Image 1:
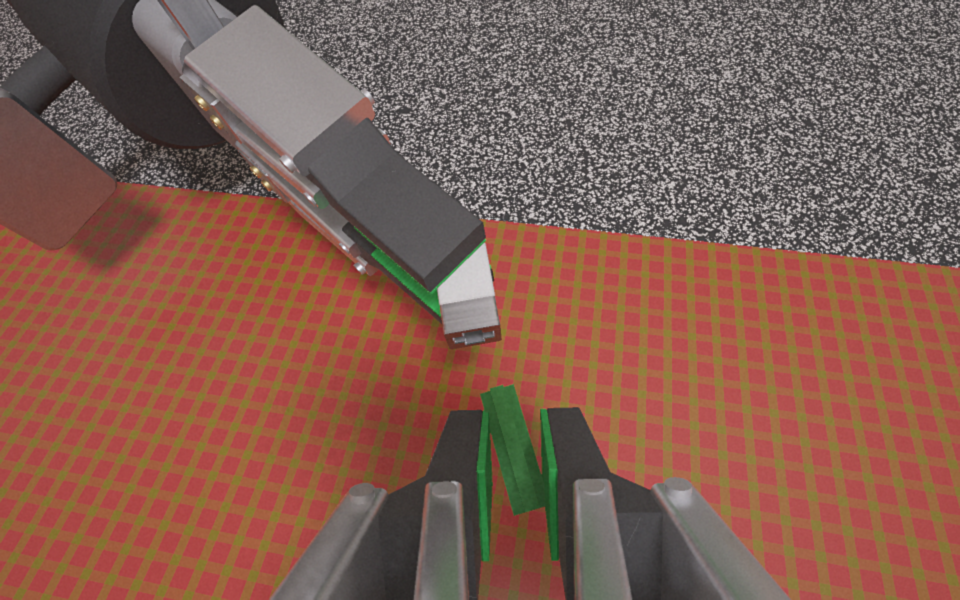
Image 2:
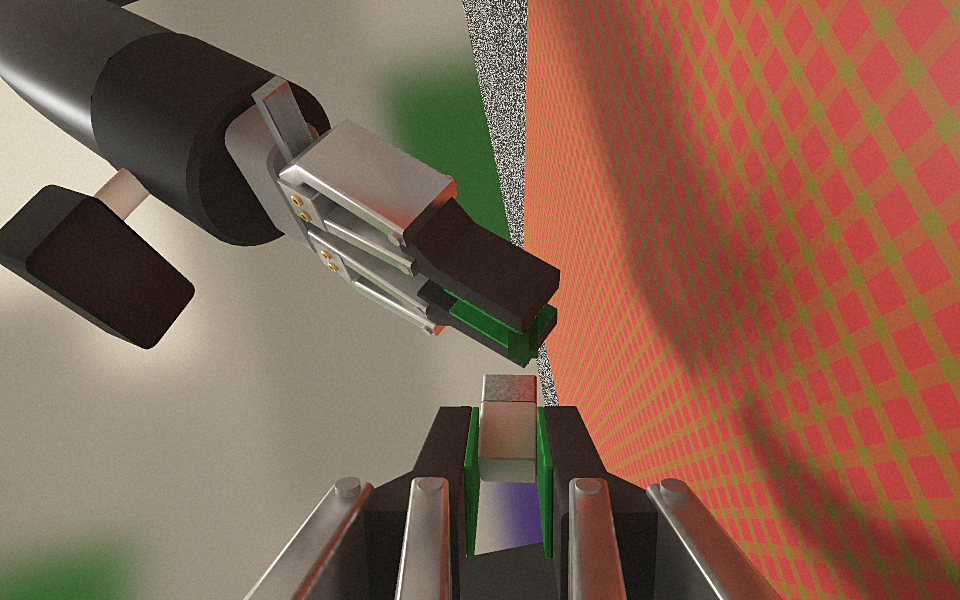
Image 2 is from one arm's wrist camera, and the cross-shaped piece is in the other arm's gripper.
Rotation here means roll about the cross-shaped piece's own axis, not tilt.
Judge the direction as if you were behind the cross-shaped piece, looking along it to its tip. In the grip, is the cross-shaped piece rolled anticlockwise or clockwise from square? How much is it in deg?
Anticlockwise, 0.1 deg
